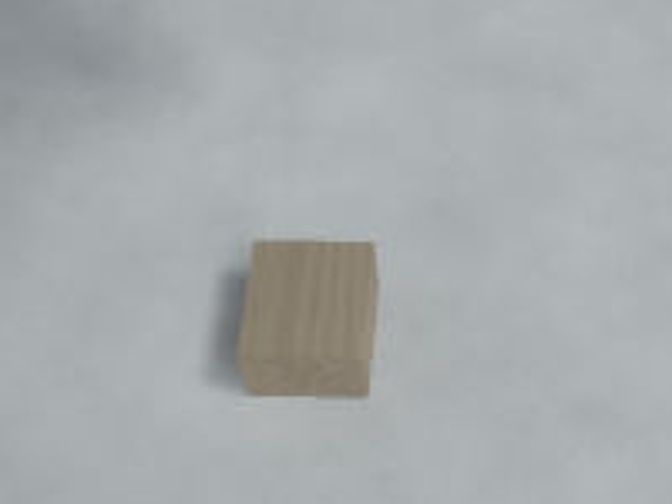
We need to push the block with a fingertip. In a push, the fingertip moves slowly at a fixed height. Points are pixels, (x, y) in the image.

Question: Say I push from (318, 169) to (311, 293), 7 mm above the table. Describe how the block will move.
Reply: It slides along with almost no turn.
